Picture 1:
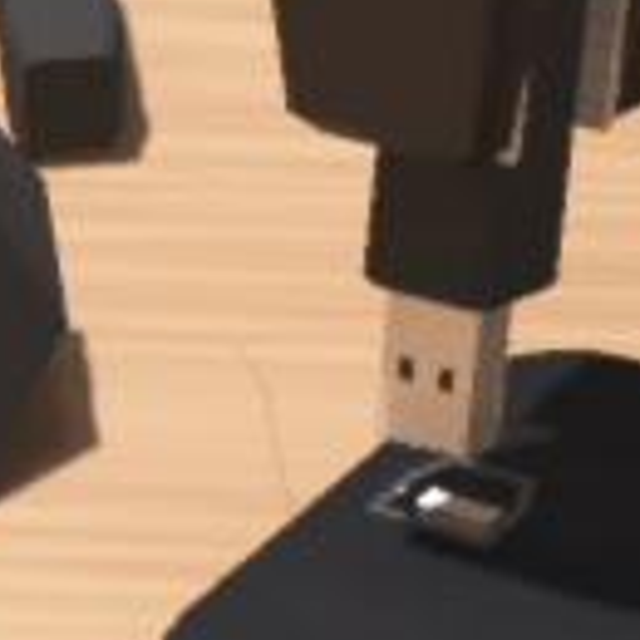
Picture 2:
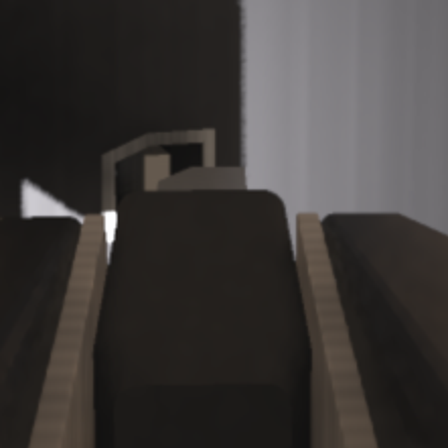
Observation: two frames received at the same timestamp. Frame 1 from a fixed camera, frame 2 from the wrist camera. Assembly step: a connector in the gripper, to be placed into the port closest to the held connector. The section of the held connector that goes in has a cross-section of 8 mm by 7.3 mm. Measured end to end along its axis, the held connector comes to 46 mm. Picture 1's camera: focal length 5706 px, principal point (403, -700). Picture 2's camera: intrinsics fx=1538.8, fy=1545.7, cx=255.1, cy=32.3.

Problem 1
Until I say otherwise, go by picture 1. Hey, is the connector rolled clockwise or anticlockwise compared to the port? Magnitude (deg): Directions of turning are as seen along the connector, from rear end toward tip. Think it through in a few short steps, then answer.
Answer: Across its tip, its midline runs from (397, 424) to (488, 450)
Matched to the port, that would run from (398, 424) to (487, 450)
So it's rolled about 0°
Final answer: 0 deg
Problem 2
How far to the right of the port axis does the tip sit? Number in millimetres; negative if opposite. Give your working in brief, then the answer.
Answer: Tip at (442, 437), port at (460, 497)
Gap along the axis ≈ 6.3 mm
Pushed straight in, it lands at (444, 510)
Its miss has a component of 16.5 px to the left
Scale that way ≈ 13.1 px/mm
Offset = 16.5 / 13.1 = 1.3 mm
Final answer: -1.3
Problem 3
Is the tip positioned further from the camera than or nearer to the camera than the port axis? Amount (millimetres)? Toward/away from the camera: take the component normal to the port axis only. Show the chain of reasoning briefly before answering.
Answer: Picture 1: tip at (442, 437), port at (460, 497)
Picture 2: tip at (201, 212), port at (159, 193)
Let g be the gap along the axis, d the offset away from picture 1's camera, and s the offset to the right in picture 1
s ≈ -1.3 mm
In picture 1 it looks 4.5 mm out along the axis: 0.86 g + 0.52 d = 4.5
In picture 2 it looks 1.5 mm across the axis (right is positive): -0.99 d + 0.14 s = 1.5
Solving: g = 6.3 mm, d = -1.7 mm
Final answer: 1.7 mm nearer
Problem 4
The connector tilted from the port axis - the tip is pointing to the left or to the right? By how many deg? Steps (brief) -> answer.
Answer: Tip at (442, 437)
20 mm back along its center line: (471, 181)
If it were straight, that would be at (438, 202)
The difference has a component of 33.2 px to the right
At about 13.32 px/mm, that's 33.2 / 13.32 = 2.5 mm
Its rear end leans asin(2.5 / 20) = 7° that way, so its tip points to the left
Final answer: 7 deg left
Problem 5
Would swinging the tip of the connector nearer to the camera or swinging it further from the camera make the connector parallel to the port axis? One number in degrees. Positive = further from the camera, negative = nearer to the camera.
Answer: 13
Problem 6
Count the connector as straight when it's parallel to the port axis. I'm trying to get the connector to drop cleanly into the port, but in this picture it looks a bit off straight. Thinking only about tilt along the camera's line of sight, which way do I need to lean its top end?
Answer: Toward the camera
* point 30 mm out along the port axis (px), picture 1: (454, 146)
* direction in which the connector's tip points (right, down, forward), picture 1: [-0.11, 0.99, 0.10]
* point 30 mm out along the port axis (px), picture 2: (261, 304)
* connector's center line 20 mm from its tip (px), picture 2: (202, 294)
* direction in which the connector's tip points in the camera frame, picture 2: [-0.04, -0.18, 0.98]
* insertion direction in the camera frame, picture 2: [-0.29, -0.16, 0.94]
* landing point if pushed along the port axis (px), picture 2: (183, 192)
